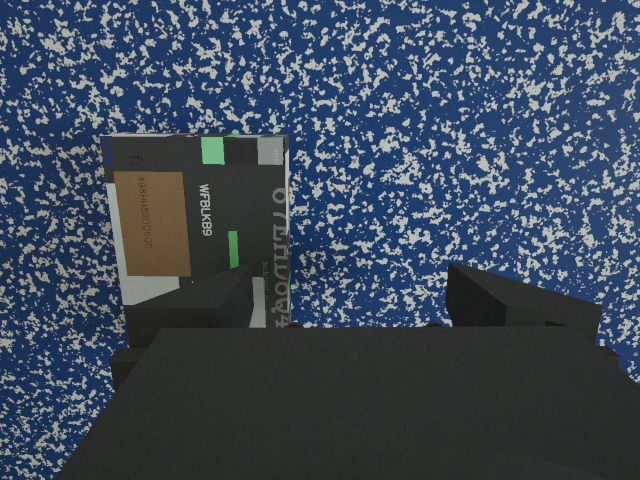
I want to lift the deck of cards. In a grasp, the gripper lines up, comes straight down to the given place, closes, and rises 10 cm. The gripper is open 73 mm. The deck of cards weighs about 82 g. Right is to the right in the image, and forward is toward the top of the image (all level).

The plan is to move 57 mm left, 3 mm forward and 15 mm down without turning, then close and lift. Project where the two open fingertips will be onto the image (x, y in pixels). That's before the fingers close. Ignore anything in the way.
(118, 263) and (297, 262)

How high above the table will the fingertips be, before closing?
5 mm

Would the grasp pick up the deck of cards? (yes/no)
yes
